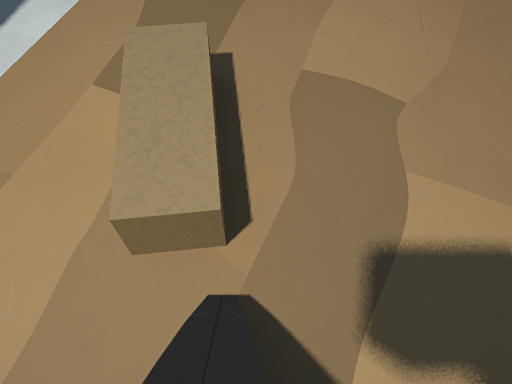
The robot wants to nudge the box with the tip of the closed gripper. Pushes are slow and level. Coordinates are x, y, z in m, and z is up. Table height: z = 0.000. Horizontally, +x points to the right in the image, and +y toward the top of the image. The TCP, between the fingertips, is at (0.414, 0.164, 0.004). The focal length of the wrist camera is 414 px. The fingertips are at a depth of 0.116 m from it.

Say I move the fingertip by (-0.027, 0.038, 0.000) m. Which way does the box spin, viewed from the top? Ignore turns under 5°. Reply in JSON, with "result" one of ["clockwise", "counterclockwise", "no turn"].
{"result": "clockwise"}

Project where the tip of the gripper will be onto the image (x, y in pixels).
(144, 195)

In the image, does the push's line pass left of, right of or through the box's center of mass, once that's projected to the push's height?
Left of it
